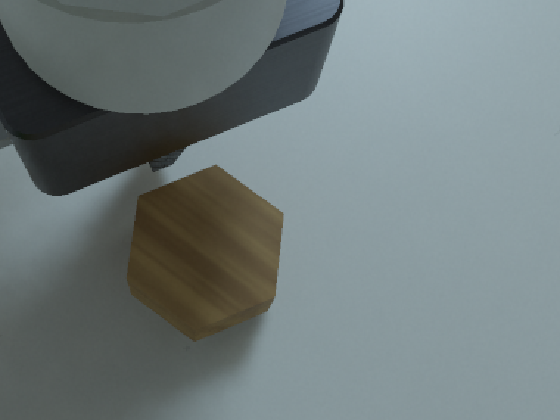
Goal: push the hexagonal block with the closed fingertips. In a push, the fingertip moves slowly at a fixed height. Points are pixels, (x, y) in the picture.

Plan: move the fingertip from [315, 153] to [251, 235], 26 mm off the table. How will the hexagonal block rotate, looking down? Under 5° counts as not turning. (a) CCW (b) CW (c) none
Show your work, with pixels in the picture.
In the picture, it goes mostly down.
The center of mass is at [204, 255]. Projected to the push's height, it's at [205, 249].
The push's line passes right of the center of mass.
Pushing down, right of the center of mass, turns it clockwise.
Answer: b
